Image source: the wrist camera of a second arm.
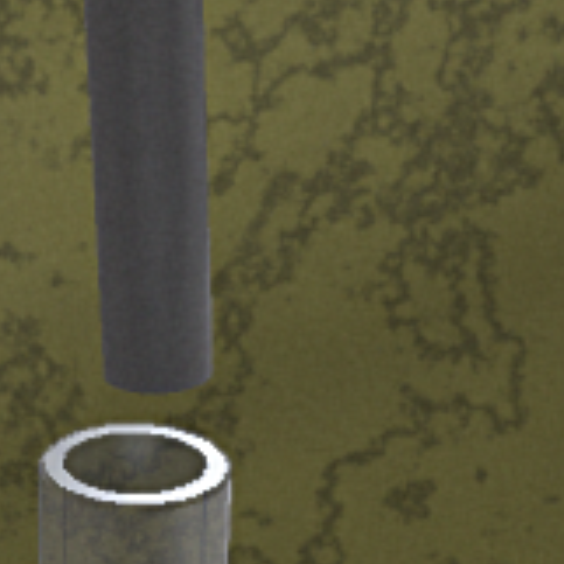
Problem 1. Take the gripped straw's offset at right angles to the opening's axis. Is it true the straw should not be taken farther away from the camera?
No
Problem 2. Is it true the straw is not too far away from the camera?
Yes
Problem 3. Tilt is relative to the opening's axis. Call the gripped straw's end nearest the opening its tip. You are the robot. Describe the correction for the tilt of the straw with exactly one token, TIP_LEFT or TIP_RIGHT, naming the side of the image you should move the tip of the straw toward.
TIP_LEFT
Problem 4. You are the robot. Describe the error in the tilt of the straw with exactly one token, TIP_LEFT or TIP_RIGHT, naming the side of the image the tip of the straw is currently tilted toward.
TIP_RIGHT
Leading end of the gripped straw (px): (158, 372)
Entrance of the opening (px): (135, 462)
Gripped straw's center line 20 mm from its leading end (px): (146, 74)
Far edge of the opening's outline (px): (136, 432)
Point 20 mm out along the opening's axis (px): (140, 182)
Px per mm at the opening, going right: 14.4
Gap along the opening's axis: 0.73 cm
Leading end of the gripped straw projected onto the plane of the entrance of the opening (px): (155, 471)
